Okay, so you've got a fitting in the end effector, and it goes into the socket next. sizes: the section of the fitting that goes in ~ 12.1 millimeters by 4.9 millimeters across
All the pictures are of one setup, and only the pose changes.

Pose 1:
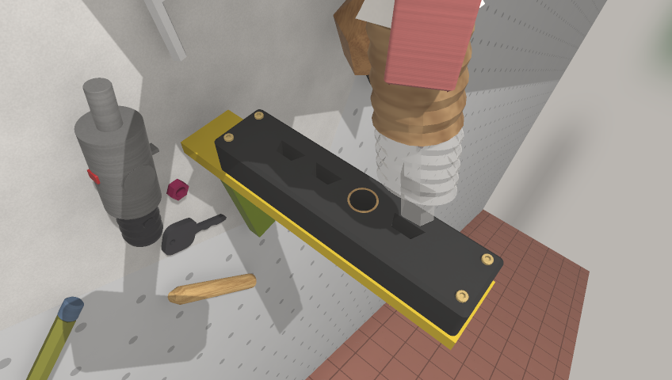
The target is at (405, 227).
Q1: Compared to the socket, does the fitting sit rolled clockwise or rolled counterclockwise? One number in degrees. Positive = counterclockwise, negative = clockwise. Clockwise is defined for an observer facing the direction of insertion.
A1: -2
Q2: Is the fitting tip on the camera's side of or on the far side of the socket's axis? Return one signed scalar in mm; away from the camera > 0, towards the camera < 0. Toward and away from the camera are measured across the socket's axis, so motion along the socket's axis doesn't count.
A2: -5.8
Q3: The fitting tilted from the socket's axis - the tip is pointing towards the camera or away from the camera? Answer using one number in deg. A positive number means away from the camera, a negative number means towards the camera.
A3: -3
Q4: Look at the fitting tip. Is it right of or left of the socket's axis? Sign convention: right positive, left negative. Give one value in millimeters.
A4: 2.2
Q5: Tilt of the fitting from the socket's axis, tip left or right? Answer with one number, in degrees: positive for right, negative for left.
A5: 10

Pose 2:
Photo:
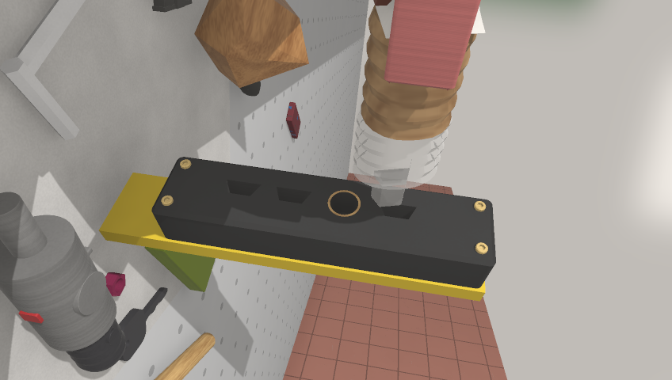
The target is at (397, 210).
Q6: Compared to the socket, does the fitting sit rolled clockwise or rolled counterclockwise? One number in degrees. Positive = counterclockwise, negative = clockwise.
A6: 16
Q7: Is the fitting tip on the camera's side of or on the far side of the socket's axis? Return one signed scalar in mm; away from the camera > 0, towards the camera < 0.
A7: -3.3
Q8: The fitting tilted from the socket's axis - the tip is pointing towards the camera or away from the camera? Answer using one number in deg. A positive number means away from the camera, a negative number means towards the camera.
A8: 0
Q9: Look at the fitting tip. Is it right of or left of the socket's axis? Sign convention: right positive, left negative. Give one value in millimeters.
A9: -3.9
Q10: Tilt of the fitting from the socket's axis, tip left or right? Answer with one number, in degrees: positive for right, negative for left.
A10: 0

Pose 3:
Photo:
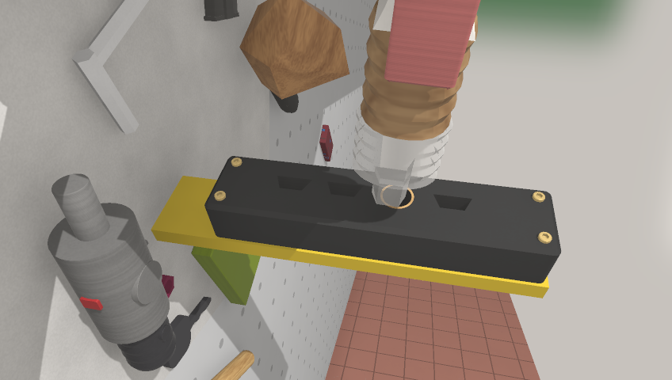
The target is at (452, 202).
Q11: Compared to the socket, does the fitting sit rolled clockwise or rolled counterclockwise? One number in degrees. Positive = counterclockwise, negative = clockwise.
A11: 1
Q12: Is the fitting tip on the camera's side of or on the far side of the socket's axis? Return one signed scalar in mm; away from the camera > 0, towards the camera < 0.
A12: -8.4
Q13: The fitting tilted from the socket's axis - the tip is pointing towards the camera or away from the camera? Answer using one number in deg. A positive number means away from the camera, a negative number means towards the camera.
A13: 4
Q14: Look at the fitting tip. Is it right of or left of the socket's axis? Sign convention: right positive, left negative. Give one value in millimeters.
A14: -22.8
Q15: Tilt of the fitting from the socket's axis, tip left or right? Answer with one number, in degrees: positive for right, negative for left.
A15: -4

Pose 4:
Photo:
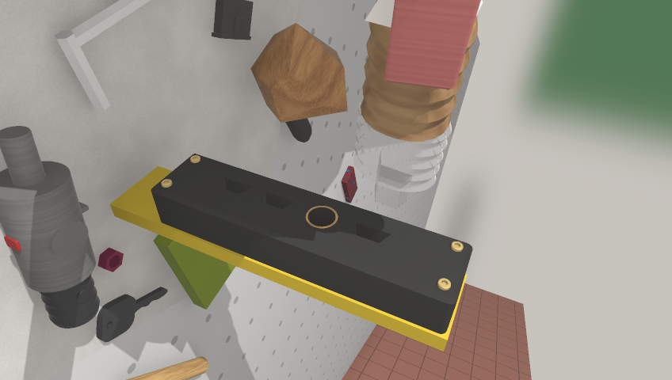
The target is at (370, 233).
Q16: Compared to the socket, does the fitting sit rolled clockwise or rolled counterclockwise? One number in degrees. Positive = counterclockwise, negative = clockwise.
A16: 0
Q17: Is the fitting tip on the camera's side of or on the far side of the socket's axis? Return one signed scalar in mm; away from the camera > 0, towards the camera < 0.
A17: 3.6
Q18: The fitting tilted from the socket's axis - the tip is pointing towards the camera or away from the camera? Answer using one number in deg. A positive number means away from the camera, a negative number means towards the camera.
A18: 11
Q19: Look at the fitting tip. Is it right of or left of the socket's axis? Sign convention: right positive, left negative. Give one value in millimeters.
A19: 4.6
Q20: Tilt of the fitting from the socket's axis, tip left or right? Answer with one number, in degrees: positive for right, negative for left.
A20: -2

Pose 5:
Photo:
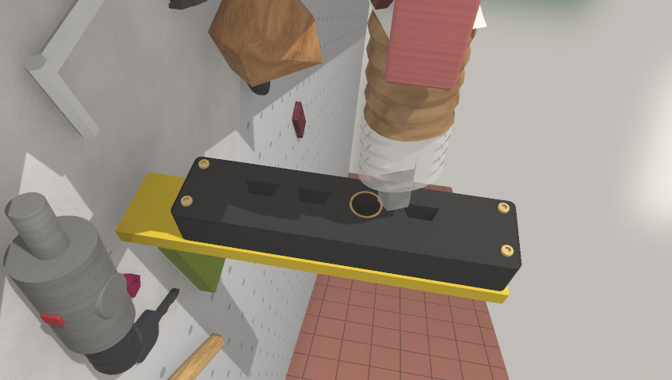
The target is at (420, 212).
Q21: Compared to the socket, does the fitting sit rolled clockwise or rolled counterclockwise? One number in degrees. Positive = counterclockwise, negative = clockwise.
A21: 22
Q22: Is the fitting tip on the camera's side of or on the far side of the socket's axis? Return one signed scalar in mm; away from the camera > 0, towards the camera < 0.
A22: -5.1
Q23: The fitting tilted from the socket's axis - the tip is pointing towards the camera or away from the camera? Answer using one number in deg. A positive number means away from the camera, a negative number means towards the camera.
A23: -1
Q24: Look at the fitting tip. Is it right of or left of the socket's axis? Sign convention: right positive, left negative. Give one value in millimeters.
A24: -9.3
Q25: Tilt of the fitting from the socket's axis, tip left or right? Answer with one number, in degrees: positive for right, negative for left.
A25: 3

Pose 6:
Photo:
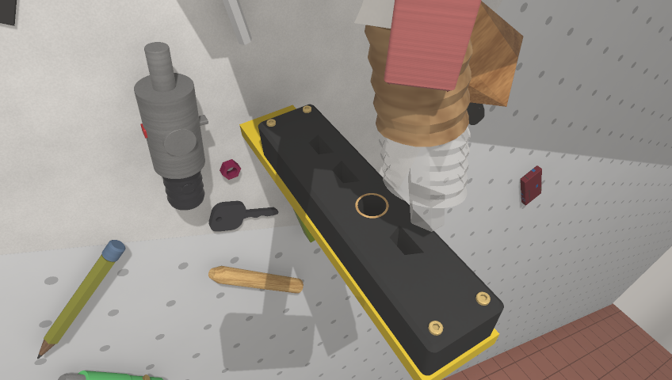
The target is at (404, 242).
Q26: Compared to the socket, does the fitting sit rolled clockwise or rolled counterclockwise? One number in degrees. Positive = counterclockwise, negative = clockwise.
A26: 22
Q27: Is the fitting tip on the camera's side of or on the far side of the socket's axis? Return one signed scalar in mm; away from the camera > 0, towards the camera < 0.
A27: 3.6
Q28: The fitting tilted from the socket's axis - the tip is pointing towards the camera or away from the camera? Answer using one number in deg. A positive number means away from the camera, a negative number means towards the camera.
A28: -2
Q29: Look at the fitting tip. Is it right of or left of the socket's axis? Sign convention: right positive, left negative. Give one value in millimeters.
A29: 5.9
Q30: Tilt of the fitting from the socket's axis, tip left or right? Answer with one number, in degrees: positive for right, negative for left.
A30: 8

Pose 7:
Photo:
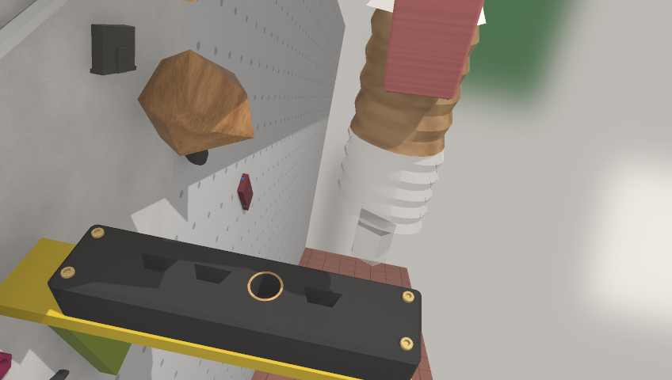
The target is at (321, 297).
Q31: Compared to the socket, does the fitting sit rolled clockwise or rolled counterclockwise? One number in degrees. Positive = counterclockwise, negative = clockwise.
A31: -26
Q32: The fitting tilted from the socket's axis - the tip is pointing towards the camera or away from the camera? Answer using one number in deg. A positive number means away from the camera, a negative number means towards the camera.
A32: -11
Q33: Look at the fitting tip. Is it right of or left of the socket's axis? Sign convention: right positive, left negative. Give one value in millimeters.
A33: 11.2
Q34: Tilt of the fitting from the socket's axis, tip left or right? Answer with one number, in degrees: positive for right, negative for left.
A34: 0

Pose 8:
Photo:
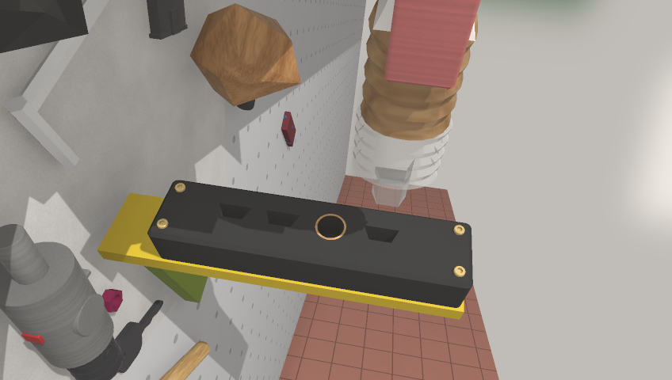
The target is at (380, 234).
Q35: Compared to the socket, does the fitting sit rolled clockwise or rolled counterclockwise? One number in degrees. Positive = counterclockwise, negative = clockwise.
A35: 0
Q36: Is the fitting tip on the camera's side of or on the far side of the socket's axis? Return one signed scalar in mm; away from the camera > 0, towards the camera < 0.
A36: 0.0
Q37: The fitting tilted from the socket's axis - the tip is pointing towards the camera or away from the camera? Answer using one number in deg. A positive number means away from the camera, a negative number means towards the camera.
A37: 0
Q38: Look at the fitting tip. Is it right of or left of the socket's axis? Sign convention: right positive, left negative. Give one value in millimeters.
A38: 0.0
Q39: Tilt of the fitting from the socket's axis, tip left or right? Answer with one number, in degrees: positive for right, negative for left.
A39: 0
